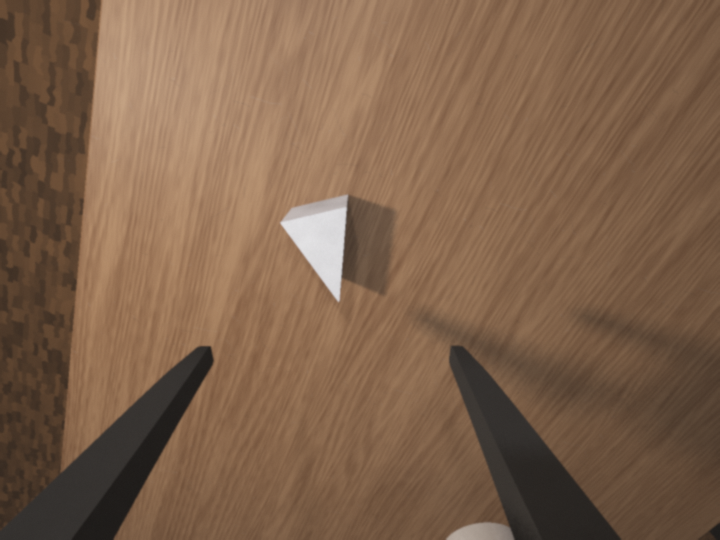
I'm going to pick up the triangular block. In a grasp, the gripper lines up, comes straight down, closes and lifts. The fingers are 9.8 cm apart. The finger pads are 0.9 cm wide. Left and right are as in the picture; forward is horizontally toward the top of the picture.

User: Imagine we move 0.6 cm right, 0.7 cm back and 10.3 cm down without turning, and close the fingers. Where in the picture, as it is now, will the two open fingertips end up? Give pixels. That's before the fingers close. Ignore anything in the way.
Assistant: (280, 270) and (420, 270)

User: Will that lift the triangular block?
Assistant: Yes.

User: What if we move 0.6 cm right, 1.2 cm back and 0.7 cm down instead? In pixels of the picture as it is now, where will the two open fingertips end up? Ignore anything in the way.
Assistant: (235, 365) and (455, 365)

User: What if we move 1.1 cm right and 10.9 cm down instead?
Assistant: (288, 257) and (426, 258)

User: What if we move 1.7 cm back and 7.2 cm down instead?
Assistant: (262, 304) and (417, 304)

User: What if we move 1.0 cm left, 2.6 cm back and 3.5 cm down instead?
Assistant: (226, 353) and (409, 352)

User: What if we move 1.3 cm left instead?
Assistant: (179, 353) and (417, 353)

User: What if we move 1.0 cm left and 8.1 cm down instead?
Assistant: (247, 273) and (401, 274)

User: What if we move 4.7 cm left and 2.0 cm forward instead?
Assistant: (82, 311) and (335, 311)
